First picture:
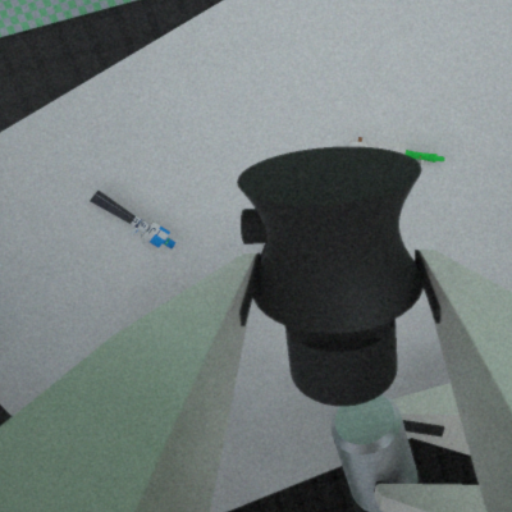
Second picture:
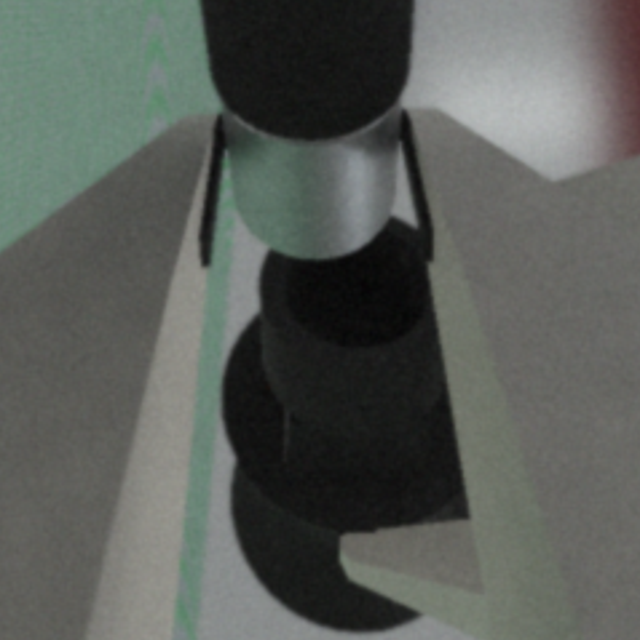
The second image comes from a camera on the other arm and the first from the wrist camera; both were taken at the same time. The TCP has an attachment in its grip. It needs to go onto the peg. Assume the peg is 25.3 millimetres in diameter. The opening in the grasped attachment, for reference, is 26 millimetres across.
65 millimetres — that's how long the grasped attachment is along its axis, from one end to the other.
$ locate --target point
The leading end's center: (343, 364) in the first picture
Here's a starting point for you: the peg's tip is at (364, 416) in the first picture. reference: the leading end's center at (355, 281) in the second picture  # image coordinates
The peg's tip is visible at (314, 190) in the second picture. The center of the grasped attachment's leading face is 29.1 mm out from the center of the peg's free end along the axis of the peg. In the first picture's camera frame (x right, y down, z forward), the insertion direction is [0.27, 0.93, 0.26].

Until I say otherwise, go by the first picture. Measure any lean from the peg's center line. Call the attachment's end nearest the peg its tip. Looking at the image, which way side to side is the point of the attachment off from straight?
Left
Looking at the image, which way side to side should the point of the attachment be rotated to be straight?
Right
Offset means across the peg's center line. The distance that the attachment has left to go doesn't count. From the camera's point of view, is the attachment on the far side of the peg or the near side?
The near side
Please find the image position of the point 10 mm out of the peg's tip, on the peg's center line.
(357, 394)
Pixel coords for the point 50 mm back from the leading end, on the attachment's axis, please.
(332, 220)
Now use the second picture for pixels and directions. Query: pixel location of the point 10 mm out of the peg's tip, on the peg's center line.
(315, 225)
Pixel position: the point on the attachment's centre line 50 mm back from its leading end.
(352, 448)
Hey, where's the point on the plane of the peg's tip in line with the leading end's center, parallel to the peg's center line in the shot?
(356, 187)
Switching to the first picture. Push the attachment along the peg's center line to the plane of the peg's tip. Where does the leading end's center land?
(364, 433)
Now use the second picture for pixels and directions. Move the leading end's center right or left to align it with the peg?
left
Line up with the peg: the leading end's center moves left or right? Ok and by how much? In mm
left, 6.6 mm
